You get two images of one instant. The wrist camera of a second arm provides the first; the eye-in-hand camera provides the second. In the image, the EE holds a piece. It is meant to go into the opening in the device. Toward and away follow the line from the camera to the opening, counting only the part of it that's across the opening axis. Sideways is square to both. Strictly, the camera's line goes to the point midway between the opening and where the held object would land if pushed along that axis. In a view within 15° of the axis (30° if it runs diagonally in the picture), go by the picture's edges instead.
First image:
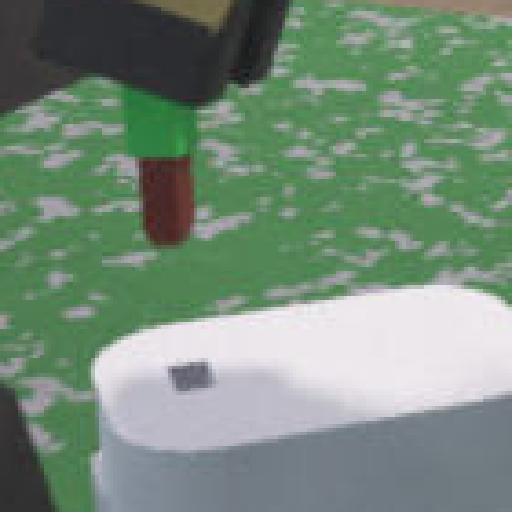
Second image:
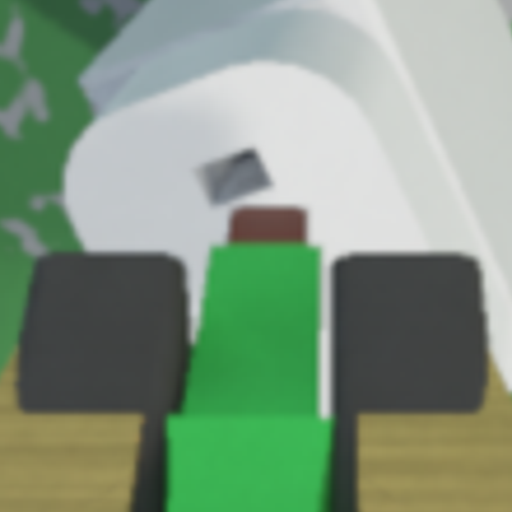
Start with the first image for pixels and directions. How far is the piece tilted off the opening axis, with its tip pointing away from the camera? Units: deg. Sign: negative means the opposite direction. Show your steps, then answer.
Tip at (171, 243)
10 mm back along its center line: (164, 151)
If it were straight, that would be at (163, 155)
The difference has a component of 6.1 px further from the camera
At about 3.09 px/mm, that's 6.1 / 3.09 = 2.0 mm
Its back end leans asin(2.0 / 10) = 12° that way, so its tip points nearer to the camera
Answer: -12
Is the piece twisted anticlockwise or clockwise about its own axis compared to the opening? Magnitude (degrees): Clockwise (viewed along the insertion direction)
25° clockwise
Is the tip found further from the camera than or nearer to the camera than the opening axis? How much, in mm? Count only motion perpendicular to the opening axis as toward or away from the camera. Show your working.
The first image: tip at (171, 243), opening at (192, 376)
The second image: tip at (271, 219), opening at (233, 177)
Let g be the gap along the axis, d the offset away from the first image's camera, and s the offset to the right in the first image
s ≈ -0.9 mm
In the first image it looks 14.4 mm out along the axis: 0.9 g + 0.44 d = 14.4
In the second image it looks 1.4 mm out along the axis: 0.5 g - 0.61 d + 0.61 s = 1.4
Solving: g = 12.5 mm, d = 7.1 mm
Answer: 7.1 mm further
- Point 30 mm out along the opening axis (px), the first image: (168, 108)
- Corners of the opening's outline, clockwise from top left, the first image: (166, 366), (206, 360), (218, 385), (176, 392)
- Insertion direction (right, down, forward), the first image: [-0.01, 0.94, 0.35]
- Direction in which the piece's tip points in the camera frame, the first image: [0.03, 0.99, 0.16]
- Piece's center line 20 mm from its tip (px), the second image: (260, 347)
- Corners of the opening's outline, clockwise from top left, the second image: (191, 168), (254, 145), (275, 186), (212, 208)
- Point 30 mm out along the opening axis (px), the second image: (127, 362)
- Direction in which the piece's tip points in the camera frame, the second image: [0.00, -0.35, 0.94]
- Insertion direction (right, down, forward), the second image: [0.19, -0.39, 0.90]
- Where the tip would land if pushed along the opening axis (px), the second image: (303, 153)
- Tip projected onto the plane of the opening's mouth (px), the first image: (180, 348)
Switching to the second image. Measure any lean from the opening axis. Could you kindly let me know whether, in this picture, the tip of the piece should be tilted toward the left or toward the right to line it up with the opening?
The tip should be tilted toward the right.
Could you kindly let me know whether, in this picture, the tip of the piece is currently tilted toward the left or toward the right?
The tip is tilted toward the left.
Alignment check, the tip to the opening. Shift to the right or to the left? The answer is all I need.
Left
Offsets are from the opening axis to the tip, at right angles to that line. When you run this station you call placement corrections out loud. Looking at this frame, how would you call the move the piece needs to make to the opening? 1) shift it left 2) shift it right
1
